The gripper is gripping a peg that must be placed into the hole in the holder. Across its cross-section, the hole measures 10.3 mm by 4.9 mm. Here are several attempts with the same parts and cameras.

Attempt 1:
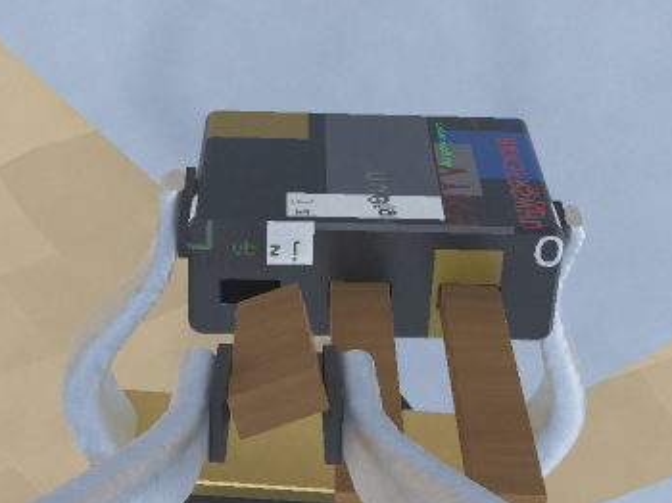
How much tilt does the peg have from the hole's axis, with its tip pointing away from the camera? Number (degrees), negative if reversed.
26.2

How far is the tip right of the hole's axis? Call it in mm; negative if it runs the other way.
3.8

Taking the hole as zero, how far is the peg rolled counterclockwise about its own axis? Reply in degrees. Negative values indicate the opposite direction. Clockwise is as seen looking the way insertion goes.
19.9

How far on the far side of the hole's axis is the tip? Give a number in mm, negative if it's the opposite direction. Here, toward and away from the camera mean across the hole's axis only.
-7.3

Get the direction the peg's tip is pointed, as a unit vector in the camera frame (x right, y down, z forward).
[-0.06, 0.00, 1.00]

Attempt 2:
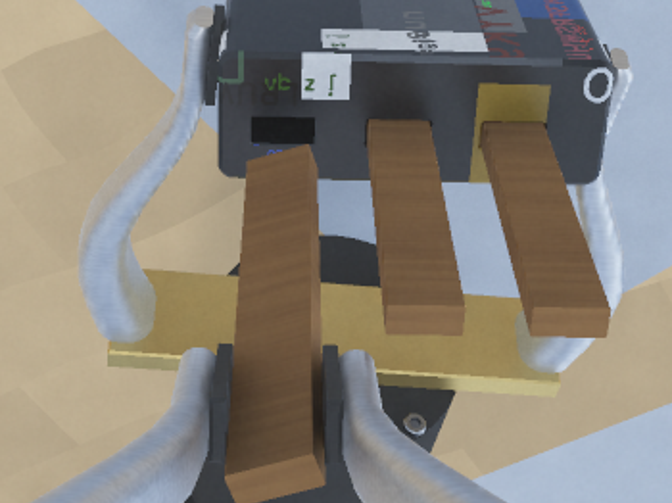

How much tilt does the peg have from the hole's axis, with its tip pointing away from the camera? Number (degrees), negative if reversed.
0.0

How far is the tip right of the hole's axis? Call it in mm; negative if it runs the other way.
0.0

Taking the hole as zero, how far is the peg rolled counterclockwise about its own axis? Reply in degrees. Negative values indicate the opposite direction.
19.3

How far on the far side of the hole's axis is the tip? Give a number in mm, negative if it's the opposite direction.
0.0

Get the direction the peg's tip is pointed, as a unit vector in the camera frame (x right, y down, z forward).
[-0.03, -0.45, 0.89]

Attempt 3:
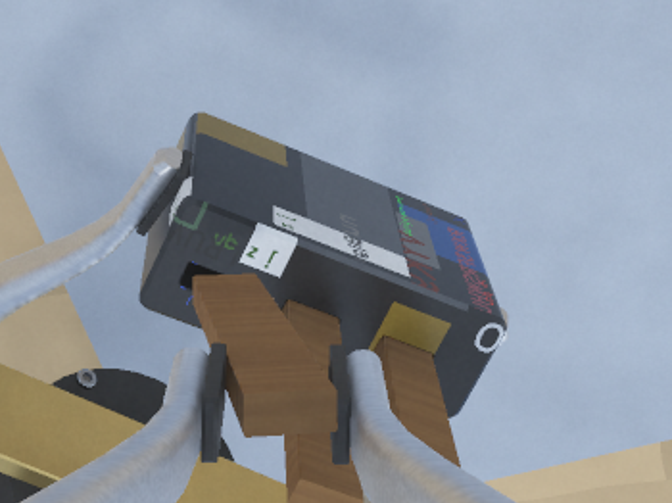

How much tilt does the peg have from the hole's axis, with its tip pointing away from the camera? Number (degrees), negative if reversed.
17.9

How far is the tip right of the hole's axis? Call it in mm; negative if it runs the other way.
2.3

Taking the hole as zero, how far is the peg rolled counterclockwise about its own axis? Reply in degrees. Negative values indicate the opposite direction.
23.3

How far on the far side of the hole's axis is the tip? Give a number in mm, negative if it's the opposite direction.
-10.0

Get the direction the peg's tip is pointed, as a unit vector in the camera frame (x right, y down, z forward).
[-0.19, -0.05, 0.98]

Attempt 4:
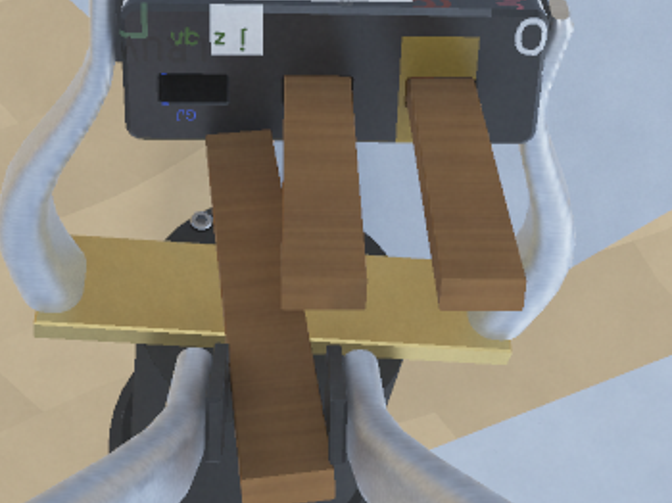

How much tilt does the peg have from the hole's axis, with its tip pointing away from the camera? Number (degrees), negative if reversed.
-1.7

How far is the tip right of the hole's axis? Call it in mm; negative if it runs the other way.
7.9

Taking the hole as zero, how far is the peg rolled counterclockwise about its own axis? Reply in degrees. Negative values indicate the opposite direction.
2.8

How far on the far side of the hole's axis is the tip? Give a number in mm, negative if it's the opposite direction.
7.5

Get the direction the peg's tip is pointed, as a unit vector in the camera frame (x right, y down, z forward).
[-0.14, -0.51, 0.85]

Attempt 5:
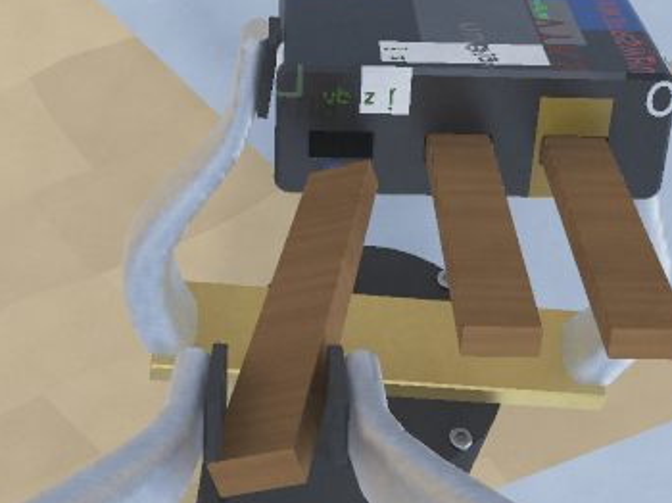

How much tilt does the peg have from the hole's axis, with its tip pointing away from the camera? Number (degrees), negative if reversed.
3.2

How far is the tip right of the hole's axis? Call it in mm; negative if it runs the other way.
0.1

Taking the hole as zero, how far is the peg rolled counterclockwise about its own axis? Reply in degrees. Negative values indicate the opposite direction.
20.7

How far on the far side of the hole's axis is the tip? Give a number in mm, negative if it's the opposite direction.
1.7

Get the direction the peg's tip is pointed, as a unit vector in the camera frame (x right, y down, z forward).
[0.14, -0.40, 0.90]
